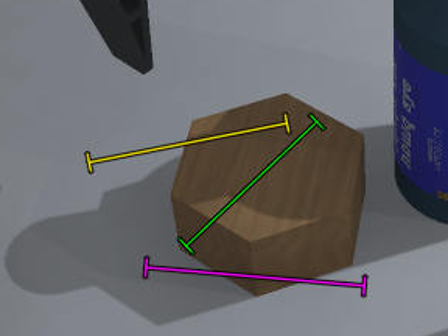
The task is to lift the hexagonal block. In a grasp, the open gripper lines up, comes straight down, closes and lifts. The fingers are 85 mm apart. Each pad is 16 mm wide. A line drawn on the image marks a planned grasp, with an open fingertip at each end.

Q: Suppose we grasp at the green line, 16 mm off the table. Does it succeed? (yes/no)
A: yes
